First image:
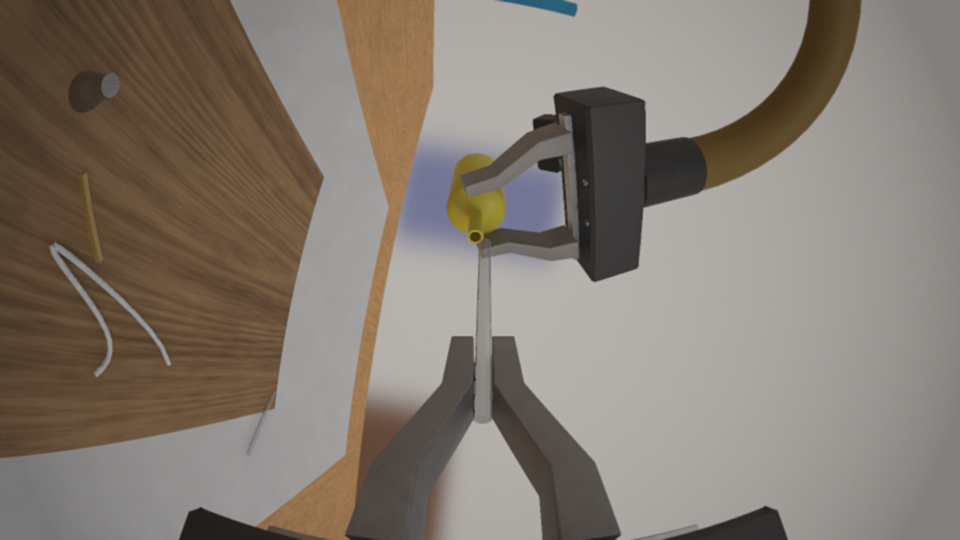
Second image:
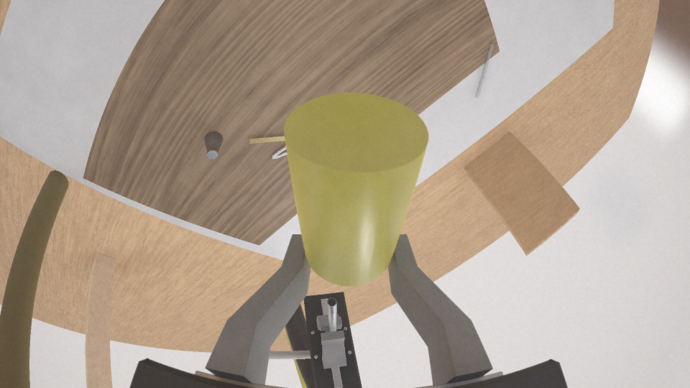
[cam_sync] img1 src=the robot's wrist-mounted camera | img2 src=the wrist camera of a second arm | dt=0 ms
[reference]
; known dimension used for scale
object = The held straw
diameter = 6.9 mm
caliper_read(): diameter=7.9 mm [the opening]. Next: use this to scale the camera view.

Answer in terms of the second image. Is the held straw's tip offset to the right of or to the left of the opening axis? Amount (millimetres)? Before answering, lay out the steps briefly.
Tip at [331, 302], opening at [346, 278]
Gap along the axis ≈ 25.9 mm
Pushed straight in, it lands at [331, 289]
Its miss has a component of 15.3 px to the left
Scale that way ≈ 1.57 px/mm
Offset = 15.3 / 1.57 = 9.7 mm
Answer: left, 9.7 mm
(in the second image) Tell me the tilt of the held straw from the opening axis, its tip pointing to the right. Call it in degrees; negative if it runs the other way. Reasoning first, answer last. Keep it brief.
Tip at [331, 302]
50 mm back along its center line: [332, 319]
If it were straight, that would be at [333, 319]
The difference has a component of 0.5 px to the left
At about 1.13 px/mm, that's 0.5 / 1.13 = 0.4 mm
Its back end leans asin(0.4 / 50) = 0° that way
Answer: 0
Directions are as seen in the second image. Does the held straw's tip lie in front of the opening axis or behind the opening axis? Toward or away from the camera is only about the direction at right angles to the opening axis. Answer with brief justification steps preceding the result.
The second image: tip at [331, 302], opening at [346, 278]
The first image: tip at [484, 243], opening at [475, 236]
Let g be the gap along the axis, d the offset away from the second image's camera, and s the offset to the right in the second image
s ≈ -9.8 mm
In the second image it looks 18.4 mm out along the axis: 0.41 g - 0.91 d - 0.06 s = 18.4
In the first image it looks 3.5 mm out along the axis: 0.51 g + 0.17 d + 0.84 s = 3.5
Solving: g = 25.7 mm, d = -8.0 mm
Answer: in front
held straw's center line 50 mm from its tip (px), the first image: [484, 296]
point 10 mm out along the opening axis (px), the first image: [475, 244]
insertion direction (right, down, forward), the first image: [0.00, -0.58, 0.81]
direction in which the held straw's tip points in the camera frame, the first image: [0.02, -0.58, 0.82]
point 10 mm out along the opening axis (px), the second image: [346, 284]
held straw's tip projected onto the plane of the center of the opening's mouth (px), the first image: [484, 222]
